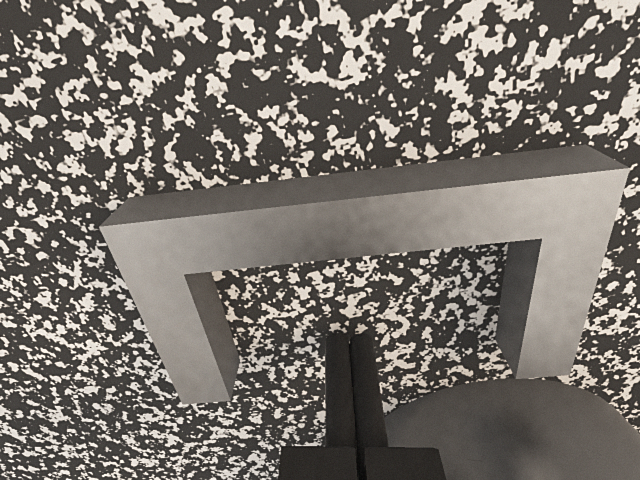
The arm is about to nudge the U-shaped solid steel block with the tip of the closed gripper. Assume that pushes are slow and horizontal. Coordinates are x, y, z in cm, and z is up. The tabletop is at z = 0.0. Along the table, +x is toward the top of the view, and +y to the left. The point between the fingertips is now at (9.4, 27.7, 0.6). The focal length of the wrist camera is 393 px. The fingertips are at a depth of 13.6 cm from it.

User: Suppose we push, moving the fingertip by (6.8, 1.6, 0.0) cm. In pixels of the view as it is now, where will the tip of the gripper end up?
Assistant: (294, 152)

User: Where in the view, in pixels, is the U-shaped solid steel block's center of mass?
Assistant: (356, 261)

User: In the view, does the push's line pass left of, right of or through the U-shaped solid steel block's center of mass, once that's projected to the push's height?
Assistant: Left of it

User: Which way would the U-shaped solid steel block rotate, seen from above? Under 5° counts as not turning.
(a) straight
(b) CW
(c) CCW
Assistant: b

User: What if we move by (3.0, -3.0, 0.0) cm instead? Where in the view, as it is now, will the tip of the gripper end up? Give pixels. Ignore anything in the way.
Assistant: (449, 273)
